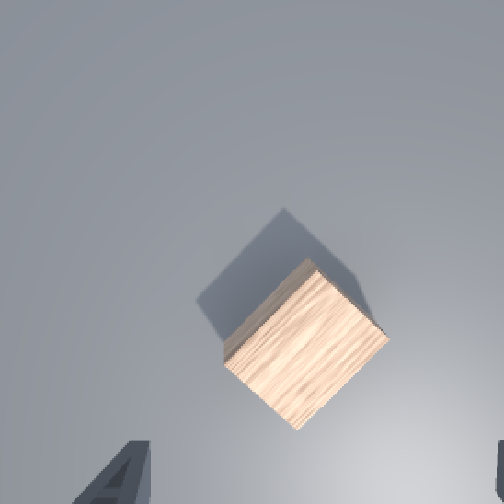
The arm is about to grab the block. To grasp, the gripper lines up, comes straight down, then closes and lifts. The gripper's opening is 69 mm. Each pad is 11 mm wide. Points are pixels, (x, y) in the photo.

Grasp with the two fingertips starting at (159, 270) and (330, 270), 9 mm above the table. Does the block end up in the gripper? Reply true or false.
false
